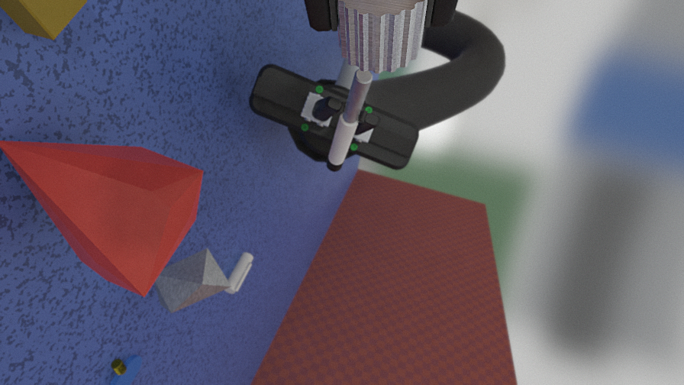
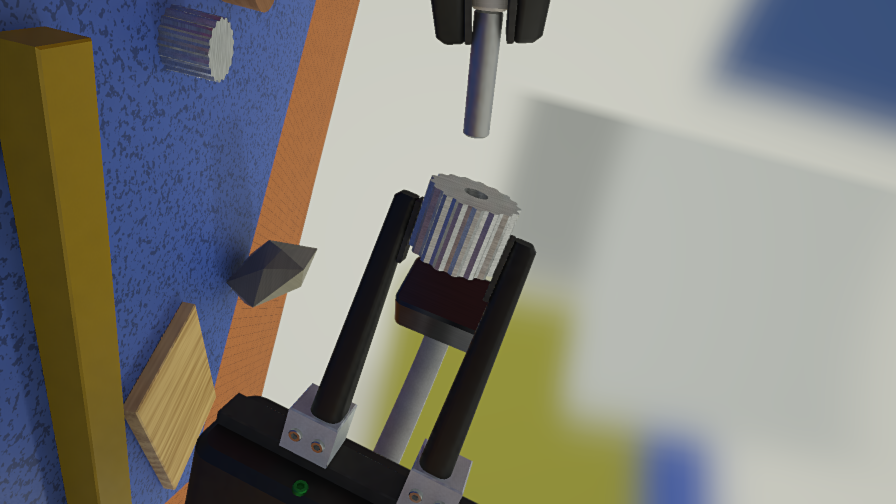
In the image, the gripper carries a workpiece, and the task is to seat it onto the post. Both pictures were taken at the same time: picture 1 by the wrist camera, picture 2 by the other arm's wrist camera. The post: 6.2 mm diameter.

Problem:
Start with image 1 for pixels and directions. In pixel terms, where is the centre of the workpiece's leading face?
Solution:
(379, 44)

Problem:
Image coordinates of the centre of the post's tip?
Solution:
(363, 75)

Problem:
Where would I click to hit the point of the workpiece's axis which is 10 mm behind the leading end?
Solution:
(380, 14)

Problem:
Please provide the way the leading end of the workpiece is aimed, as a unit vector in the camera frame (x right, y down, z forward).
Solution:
[0.05, 0.51, 0.86]

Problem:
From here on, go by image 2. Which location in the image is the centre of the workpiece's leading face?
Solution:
(476, 193)

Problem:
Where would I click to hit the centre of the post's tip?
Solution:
(475, 135)

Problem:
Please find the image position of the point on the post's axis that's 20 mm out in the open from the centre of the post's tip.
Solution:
(467, 211)

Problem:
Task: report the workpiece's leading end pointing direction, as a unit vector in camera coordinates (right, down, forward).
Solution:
[0.33, -0.86, -0.39]

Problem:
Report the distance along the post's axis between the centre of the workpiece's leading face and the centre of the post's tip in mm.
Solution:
14.7 mm

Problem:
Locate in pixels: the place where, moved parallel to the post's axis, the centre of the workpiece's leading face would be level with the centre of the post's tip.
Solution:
(482, 136)

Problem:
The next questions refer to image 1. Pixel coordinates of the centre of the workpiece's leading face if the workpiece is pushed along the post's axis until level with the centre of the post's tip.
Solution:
(368, 75)

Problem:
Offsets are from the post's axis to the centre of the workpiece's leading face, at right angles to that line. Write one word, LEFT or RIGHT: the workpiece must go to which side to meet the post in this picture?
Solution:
LEFT

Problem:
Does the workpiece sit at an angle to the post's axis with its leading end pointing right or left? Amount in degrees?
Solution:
15° right

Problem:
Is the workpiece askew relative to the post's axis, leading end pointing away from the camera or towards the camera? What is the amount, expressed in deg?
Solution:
6° towards

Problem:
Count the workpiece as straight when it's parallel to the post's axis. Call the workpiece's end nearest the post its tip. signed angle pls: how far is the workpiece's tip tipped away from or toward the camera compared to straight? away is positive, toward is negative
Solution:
-6°

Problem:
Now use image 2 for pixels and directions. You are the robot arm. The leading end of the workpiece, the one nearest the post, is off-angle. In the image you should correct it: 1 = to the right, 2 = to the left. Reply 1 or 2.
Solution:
2
